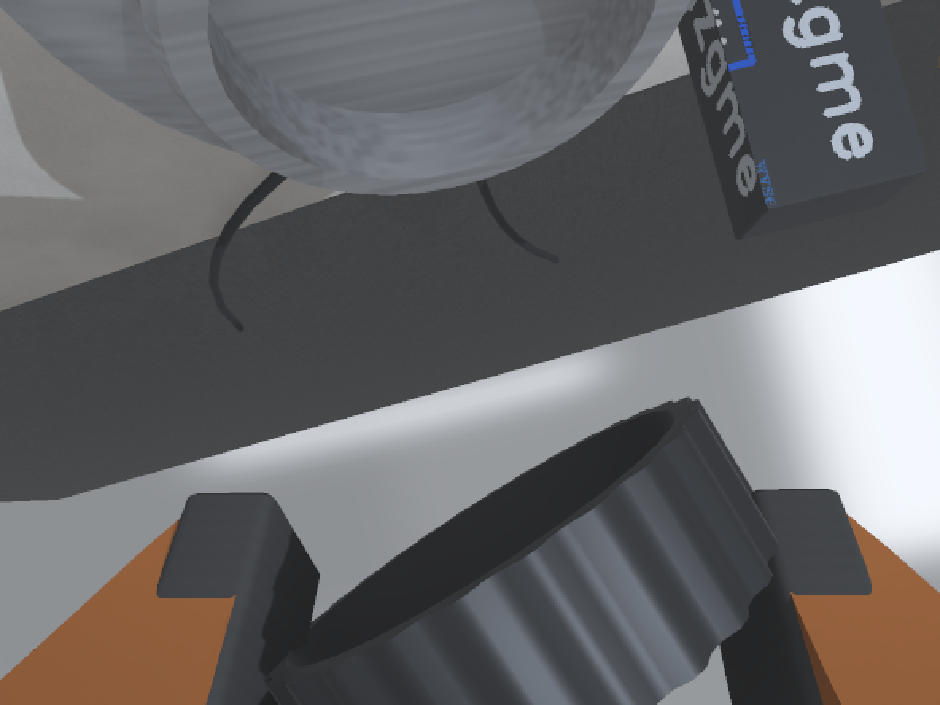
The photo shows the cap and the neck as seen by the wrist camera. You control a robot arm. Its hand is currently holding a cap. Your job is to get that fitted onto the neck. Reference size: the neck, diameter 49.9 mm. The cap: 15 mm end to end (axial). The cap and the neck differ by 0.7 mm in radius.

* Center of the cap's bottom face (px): (480, 525)
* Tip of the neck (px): (445, 52)
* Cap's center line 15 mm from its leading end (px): (547, 629)
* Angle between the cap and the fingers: 50 deg
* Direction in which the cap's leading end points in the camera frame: [-0.53, -0.84, -0.08]
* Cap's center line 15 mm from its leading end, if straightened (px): (511, 649)
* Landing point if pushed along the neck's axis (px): (393, 172)

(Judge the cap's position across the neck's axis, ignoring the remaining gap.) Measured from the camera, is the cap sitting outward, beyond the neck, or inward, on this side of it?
Outward

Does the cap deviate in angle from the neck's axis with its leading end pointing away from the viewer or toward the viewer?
Toward

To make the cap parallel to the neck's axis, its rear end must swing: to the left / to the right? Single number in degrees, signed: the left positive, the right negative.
18

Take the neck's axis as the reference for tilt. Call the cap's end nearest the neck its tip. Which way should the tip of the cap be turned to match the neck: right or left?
Right

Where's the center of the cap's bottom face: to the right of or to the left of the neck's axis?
Left

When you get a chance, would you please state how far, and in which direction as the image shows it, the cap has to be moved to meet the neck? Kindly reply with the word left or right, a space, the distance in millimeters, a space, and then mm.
right 8.4 mm
